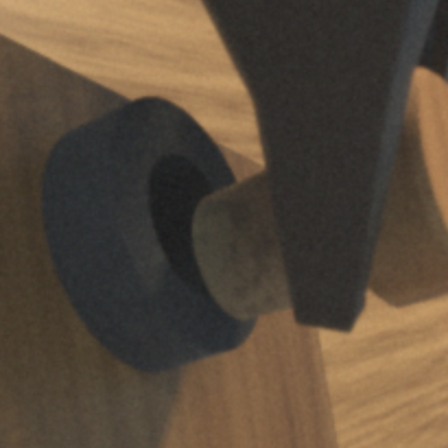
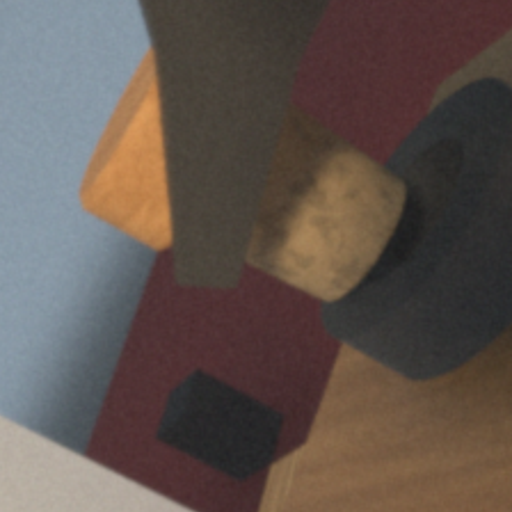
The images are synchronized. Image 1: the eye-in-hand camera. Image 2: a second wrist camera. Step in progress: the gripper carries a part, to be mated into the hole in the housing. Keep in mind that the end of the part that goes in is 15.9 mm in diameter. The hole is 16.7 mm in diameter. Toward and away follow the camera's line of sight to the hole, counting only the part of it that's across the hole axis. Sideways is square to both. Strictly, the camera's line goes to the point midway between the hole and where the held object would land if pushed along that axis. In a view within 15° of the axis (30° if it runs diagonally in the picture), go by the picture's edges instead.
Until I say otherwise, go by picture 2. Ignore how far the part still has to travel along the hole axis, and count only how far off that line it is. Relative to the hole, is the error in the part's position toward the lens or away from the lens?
Away from the lens

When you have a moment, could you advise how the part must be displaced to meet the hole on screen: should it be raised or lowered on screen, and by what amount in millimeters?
Raised, 4.9 mm

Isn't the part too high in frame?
No
